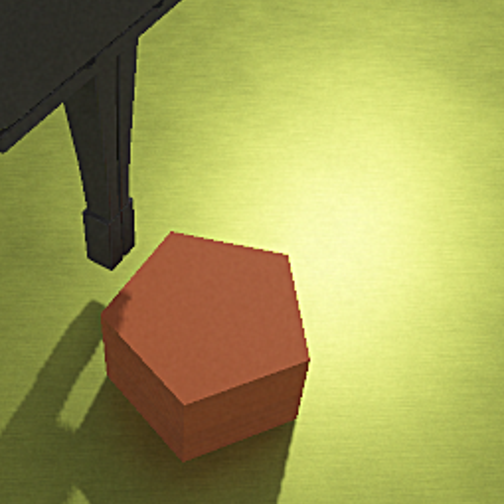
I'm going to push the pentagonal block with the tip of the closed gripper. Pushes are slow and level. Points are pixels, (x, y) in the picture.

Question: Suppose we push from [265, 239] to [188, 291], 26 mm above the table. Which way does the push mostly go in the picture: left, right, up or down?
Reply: left

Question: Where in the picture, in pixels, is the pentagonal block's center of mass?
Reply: [208, 340]

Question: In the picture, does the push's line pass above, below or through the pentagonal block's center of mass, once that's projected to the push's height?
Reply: Above it

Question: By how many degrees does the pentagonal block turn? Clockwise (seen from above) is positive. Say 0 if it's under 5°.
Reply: -20
